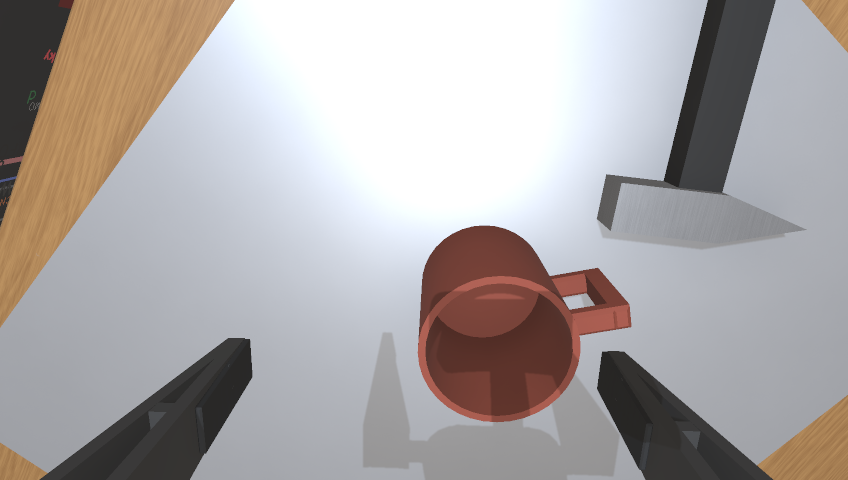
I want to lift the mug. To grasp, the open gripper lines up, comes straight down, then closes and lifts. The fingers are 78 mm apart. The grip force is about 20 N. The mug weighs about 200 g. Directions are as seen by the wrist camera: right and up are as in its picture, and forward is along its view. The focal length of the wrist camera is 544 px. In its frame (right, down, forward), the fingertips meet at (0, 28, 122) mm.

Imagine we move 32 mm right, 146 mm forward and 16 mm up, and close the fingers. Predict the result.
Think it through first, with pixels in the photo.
Open fingertips: (410, 260) and (568, 265)
Their height above the table: 57 mm
Way in: clear.
The fingers overlap it by 29 mm from their tips.
They meet a corner or a slope.
That's too steep for friction to hold.
Answer: It slips out as the fingers close.

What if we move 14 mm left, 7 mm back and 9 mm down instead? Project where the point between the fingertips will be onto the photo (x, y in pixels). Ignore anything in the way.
(361, 414)

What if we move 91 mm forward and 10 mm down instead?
(425, 337)
